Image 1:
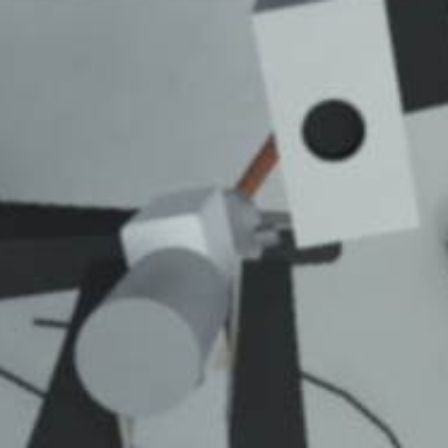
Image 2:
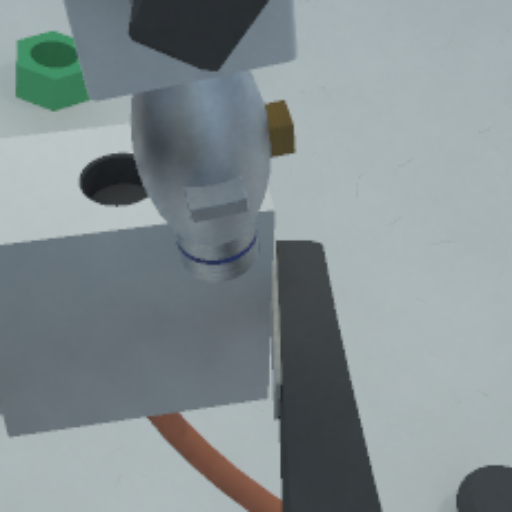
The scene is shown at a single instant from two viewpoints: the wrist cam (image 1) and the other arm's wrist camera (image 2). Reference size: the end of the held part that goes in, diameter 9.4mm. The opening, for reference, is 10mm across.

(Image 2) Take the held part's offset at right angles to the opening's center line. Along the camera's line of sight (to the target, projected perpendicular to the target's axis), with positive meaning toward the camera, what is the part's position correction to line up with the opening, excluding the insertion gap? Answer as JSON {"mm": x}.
{"mm": -18}
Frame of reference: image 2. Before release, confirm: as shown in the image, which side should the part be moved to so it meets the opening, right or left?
Left
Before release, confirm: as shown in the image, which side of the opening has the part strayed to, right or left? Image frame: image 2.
Right
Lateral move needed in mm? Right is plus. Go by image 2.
-12 mm
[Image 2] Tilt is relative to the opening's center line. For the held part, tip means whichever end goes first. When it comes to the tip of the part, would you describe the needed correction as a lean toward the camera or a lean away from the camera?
Toward
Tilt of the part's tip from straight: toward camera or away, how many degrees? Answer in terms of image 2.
Away, 3°
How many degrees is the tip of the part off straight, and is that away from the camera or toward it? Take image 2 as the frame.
3°, away from the camera
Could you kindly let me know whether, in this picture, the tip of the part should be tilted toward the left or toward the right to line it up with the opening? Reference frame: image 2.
The tip should be tilted toward the left.
